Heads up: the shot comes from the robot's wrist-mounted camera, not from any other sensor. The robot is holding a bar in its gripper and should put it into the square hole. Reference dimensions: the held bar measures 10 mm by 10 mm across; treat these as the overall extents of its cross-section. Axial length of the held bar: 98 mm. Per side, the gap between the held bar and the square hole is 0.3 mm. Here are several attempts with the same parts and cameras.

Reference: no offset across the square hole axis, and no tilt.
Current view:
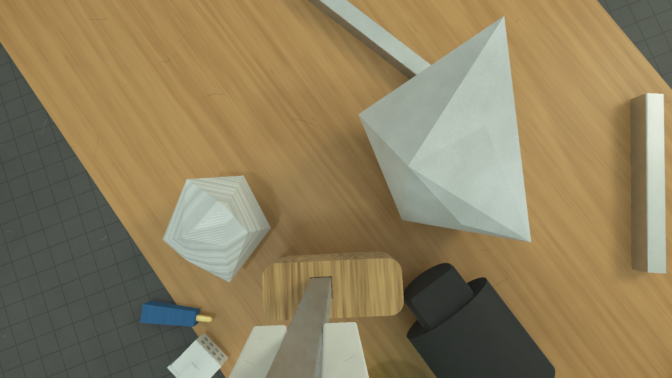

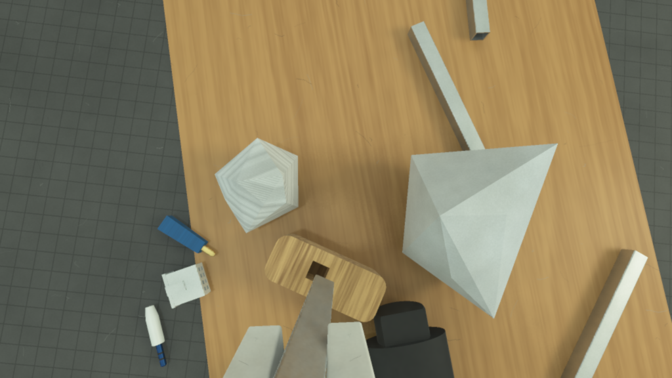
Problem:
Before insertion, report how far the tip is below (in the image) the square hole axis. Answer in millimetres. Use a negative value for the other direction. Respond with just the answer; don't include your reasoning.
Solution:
2.9
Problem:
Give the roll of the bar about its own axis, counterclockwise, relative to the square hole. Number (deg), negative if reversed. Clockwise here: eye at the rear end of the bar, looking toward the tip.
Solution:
1
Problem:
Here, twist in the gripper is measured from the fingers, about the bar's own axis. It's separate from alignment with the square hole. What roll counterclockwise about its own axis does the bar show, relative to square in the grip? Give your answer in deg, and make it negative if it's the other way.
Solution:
-26
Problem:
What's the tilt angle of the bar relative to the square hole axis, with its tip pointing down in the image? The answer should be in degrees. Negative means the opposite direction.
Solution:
-1
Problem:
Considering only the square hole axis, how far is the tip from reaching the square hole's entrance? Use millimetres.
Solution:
Hard to tell when looking along the axis: about 22 to 42 mm. A look from the side would help.

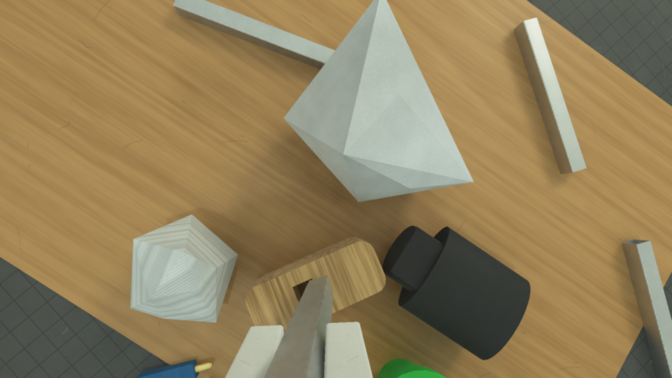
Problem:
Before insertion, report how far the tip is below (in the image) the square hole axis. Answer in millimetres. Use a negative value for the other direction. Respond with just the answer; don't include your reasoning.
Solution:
-2.9
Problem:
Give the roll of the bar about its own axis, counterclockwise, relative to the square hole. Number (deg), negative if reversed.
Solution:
-5
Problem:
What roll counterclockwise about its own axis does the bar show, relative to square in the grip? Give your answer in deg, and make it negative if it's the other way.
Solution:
15
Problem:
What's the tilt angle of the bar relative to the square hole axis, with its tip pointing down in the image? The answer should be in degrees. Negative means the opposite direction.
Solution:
0
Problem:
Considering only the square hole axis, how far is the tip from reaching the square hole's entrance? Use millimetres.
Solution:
Hard to tell when looking along the axis: about 0 to 17 mm. A look from the side would help.

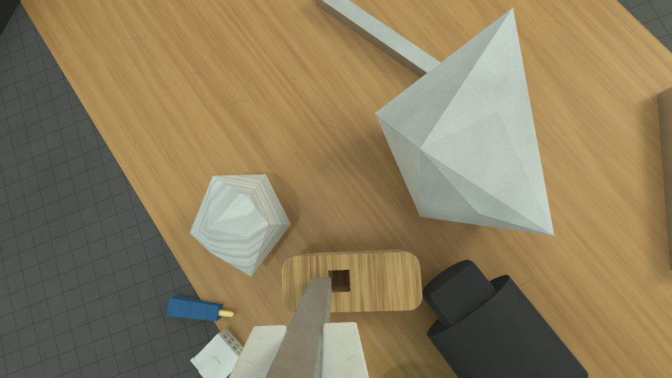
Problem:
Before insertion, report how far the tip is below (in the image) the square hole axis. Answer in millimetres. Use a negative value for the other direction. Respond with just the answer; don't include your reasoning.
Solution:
3.0
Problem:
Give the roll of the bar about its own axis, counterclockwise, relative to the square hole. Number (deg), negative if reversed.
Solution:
0
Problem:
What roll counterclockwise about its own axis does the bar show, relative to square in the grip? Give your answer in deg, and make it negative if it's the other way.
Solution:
0
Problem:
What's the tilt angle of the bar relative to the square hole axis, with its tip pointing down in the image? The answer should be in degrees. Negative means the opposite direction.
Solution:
-4
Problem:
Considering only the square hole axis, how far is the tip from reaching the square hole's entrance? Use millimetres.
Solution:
Hard to tell when looking along the axis: about 0 to 16 mm. A look from the side would help.

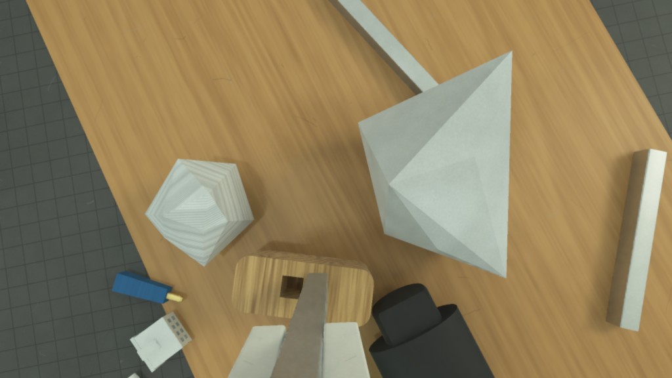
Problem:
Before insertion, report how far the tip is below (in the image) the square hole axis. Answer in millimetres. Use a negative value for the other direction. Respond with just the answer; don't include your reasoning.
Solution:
-2.2
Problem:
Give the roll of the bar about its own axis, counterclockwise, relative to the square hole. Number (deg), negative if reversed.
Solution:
7
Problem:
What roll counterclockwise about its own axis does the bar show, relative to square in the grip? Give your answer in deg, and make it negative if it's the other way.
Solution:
-3
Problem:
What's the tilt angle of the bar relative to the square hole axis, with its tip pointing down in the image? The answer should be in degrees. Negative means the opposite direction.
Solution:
-2
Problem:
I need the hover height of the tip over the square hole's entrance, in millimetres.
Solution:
0.4

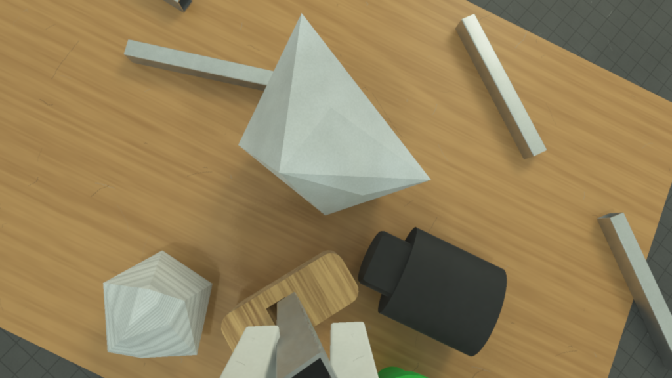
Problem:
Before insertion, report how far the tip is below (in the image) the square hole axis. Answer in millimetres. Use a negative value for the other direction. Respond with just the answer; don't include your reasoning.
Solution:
-4.1
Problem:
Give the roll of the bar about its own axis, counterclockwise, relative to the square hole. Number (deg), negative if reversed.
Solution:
-1
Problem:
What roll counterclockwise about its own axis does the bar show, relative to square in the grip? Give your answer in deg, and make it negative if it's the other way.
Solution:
28
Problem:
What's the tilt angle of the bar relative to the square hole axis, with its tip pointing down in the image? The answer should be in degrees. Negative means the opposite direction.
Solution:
4
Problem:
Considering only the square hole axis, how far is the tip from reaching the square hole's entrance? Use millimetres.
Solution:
Hard to tell when looking along the axis: about 2 to 20 mm. A look from the side would help.

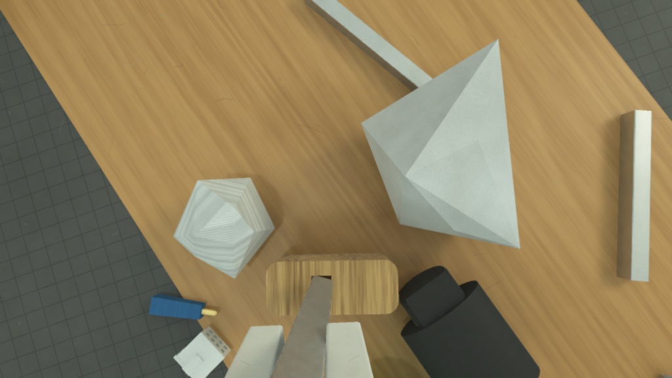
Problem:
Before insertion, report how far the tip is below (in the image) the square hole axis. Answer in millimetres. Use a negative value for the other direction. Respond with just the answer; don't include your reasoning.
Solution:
-1.3
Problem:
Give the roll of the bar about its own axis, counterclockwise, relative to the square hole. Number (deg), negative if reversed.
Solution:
-16
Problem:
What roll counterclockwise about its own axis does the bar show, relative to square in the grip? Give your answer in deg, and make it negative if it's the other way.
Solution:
-17
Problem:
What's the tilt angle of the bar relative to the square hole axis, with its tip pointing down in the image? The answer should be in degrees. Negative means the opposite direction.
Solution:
0
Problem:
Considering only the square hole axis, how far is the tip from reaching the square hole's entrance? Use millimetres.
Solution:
Hard to tell when looking along the axis: about 6 to 24 mm. A look from the side would help.

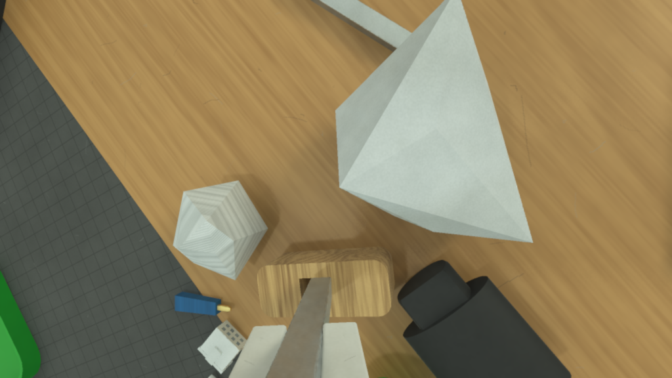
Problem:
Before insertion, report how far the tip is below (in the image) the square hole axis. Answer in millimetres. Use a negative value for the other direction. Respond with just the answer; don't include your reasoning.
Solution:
-2.1
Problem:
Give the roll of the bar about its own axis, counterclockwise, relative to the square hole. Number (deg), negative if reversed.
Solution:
-3
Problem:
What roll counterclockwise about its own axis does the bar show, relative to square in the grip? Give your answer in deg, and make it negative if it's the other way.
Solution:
0
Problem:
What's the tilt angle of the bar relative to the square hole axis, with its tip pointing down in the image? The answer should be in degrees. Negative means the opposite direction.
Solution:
8
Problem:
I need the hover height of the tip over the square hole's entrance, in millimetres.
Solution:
3.3
